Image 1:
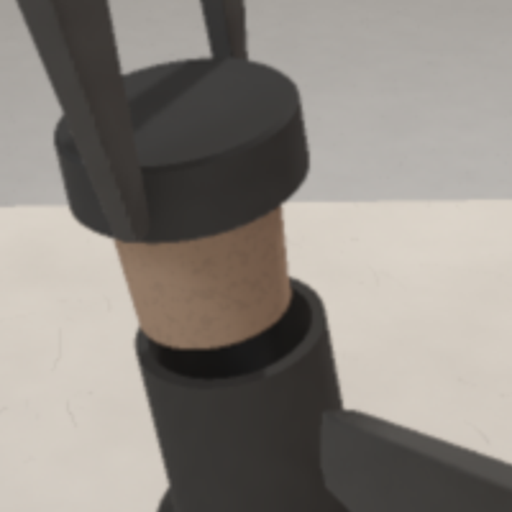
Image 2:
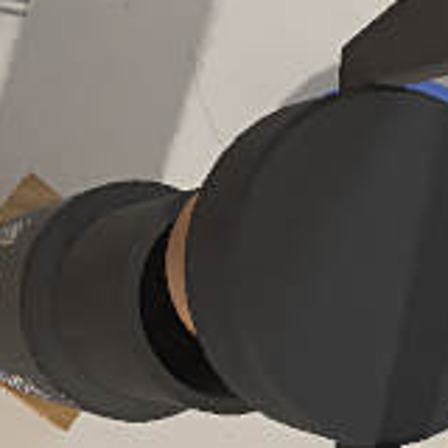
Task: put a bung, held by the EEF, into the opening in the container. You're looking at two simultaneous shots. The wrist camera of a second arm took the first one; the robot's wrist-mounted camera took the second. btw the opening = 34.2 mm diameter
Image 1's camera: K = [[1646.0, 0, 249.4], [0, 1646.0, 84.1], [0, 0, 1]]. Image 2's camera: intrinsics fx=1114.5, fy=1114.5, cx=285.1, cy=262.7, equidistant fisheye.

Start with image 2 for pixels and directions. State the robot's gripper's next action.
Tilt the bung's tail end 2° toward the top of the picture, pivoting on its leading end. Shift the bung 5.5 mm toward the bottom of the picture. Then push it straight in.
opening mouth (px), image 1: [229, 326]
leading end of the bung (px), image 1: [213, 303]
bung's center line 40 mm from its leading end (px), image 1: [178, 125]
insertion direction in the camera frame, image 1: [0.17, 0.88, 0.45]
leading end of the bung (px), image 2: [255, 264]
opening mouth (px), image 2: [233, 299]
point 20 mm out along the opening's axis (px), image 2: [285, 297]
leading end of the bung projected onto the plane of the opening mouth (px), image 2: [231, 266]
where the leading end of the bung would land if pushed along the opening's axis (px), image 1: [222, 343]

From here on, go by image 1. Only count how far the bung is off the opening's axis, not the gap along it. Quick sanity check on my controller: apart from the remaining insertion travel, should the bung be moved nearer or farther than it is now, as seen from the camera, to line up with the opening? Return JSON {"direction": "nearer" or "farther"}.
{"direction": "farther"}
